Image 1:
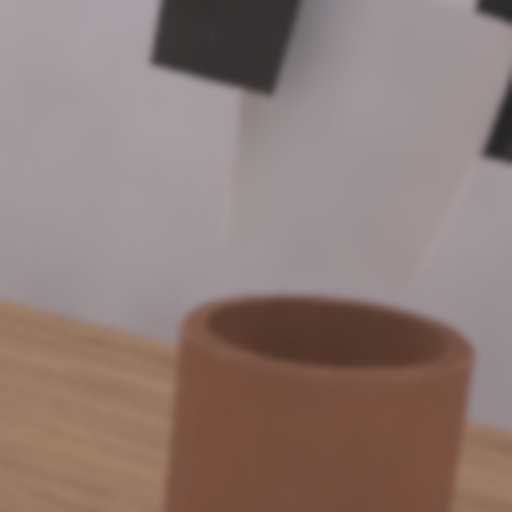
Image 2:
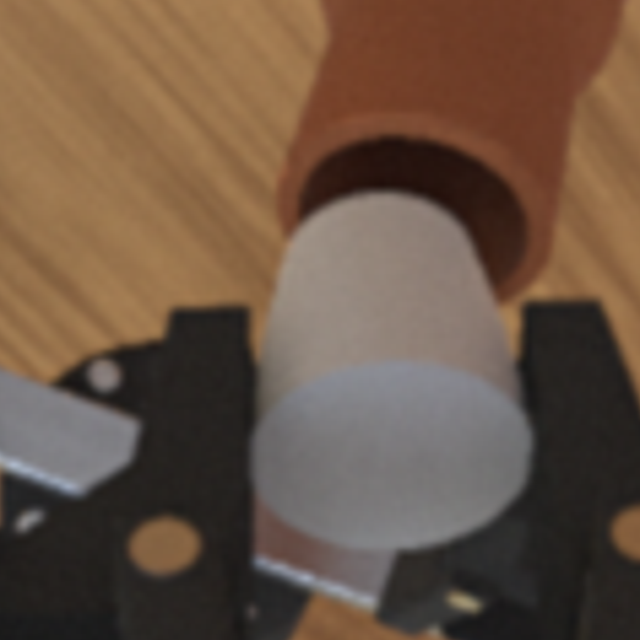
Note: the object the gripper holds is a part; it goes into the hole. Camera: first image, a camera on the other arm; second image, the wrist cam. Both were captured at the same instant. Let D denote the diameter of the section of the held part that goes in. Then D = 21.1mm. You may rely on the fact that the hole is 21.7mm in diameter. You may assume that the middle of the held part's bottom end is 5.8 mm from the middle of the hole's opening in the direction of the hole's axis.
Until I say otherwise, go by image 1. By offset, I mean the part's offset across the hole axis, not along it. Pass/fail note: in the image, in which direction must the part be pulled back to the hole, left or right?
Right
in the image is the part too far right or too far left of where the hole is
too far left
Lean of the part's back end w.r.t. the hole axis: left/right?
right
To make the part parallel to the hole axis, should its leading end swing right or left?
right
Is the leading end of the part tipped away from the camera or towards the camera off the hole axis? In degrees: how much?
towards, 10.0 deg
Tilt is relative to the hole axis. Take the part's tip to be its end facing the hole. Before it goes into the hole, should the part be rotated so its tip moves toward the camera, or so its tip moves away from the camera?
It should be rotated so its tip moves away from the camera.
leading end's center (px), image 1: (314, 269)
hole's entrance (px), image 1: (327, 332)
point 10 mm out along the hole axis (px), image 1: (340, 222)
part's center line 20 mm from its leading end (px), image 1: (383, 43)
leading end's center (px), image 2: (379, 268)
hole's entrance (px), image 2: (412, 224)
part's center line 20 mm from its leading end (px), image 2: (389, 429)
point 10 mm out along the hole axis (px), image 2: (392, 302)
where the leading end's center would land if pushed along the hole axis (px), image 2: (390, 224)
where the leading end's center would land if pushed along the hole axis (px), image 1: (306, 333)
